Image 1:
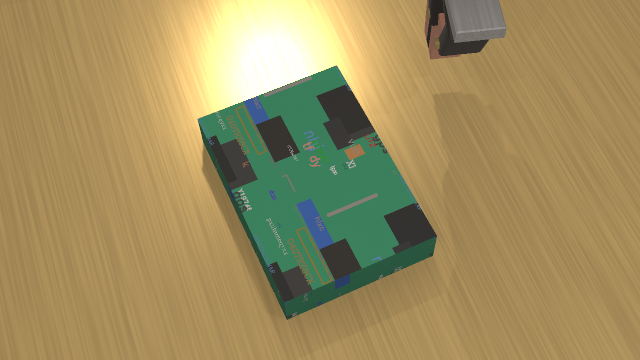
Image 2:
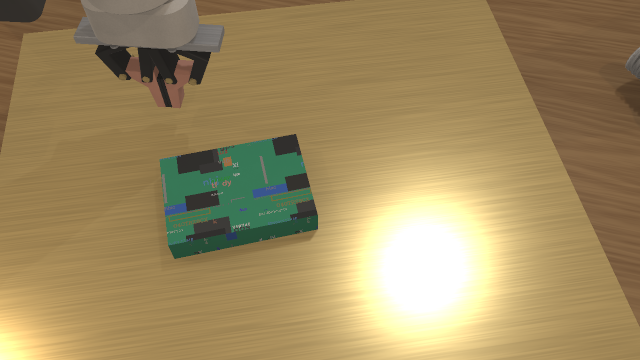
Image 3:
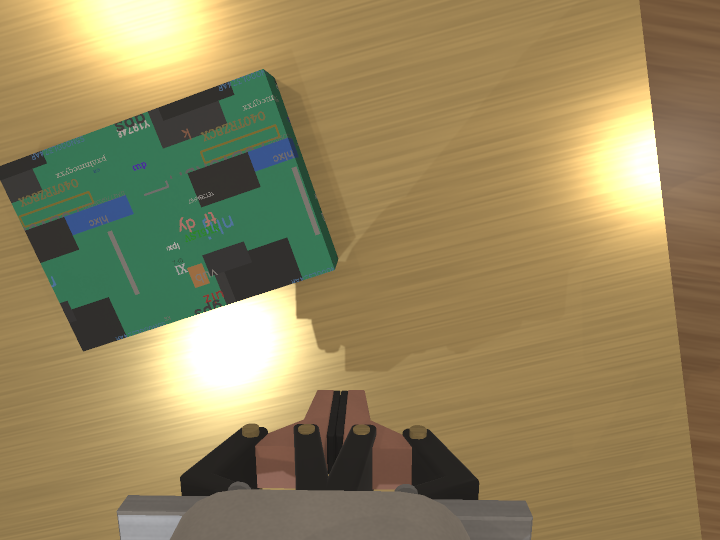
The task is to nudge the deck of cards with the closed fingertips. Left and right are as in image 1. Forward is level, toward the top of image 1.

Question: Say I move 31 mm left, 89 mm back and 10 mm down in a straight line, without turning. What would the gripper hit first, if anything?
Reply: The deck of cards
